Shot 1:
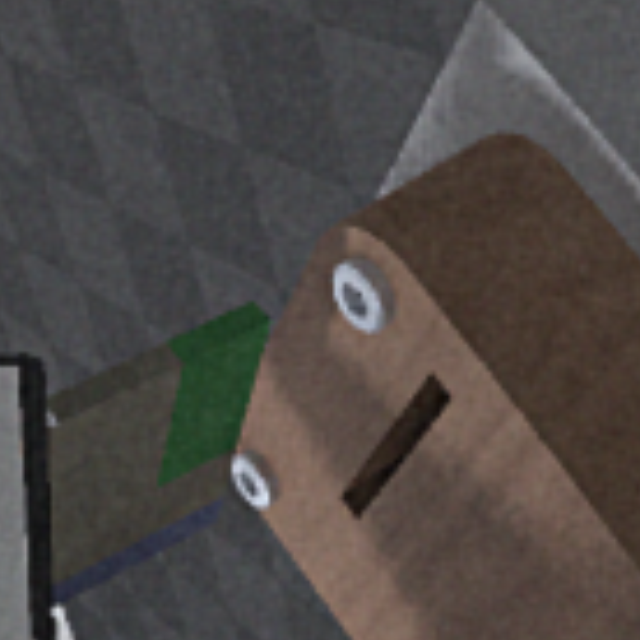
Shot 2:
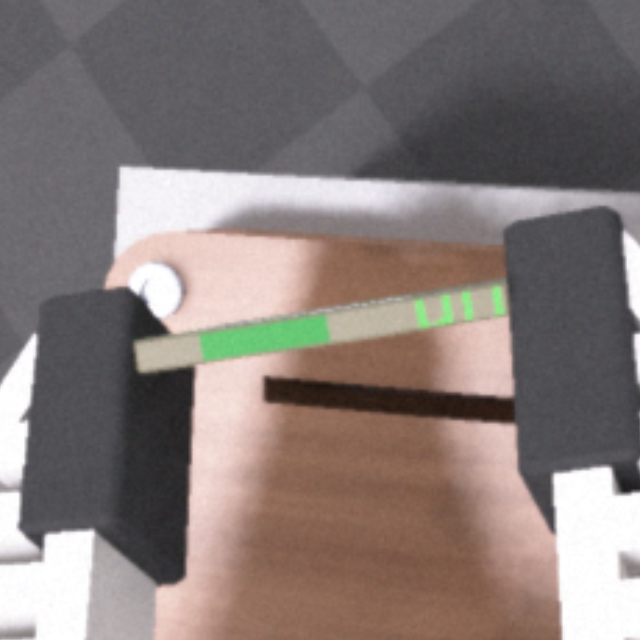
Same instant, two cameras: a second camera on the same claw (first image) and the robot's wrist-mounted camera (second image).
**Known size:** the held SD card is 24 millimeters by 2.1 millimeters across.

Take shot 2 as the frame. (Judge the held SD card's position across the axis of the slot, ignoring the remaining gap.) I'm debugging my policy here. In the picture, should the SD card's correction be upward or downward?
Downward

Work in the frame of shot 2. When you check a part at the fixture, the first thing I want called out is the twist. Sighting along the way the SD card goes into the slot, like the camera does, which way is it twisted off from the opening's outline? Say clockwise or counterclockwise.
counterclockwise

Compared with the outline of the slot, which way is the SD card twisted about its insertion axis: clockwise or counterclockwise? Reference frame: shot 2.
It's twisted counterclockwise.

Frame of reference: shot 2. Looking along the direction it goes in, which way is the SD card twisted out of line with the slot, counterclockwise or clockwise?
It's twisted 13° counterclockwise out of line.

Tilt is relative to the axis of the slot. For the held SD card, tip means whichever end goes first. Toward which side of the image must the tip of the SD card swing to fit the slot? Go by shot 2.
Right

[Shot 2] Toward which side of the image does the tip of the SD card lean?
Left

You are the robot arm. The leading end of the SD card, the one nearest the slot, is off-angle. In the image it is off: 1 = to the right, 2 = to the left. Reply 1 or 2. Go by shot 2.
2

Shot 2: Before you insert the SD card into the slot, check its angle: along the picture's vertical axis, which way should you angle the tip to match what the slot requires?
Up

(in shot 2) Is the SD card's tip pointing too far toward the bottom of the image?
Yes
